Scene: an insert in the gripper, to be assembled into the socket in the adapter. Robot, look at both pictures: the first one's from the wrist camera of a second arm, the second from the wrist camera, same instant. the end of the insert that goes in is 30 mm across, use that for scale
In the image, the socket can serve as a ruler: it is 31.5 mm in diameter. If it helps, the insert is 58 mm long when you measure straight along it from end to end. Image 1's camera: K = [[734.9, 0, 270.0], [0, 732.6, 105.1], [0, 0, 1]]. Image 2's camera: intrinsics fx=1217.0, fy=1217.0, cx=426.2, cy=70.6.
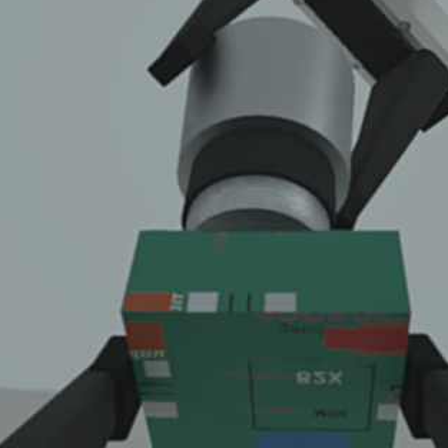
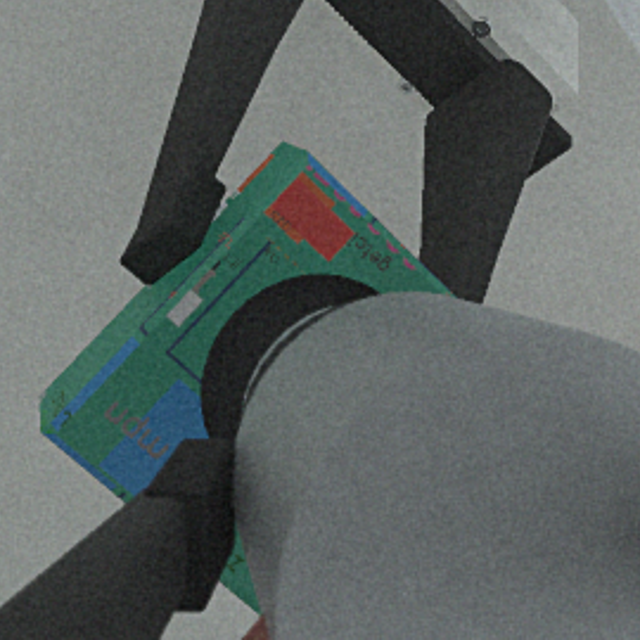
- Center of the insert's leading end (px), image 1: (255, 257)
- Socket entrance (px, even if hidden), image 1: (264, 310)
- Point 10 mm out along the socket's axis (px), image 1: (265, 269)
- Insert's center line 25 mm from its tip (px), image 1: (263, 172)
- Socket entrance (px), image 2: (313, 386)
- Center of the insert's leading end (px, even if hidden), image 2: (352, 415)
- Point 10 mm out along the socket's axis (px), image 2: (331, 406)
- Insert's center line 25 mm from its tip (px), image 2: (411, 472)
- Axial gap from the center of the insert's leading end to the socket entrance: 12.4 mm
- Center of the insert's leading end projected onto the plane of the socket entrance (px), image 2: (329, 389)
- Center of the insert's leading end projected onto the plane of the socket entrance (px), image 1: (252, 306)

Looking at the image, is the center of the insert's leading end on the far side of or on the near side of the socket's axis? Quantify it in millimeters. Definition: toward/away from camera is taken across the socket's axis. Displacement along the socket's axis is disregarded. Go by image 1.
0.9 mm to the near side

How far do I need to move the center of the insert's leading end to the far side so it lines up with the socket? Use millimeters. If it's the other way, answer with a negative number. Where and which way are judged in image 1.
0.9

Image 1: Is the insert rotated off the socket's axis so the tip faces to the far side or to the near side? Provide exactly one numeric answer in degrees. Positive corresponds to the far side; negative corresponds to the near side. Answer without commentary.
2

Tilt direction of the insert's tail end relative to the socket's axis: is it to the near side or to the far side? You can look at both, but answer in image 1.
Near side

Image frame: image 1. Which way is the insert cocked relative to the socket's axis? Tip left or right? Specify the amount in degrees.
1° left
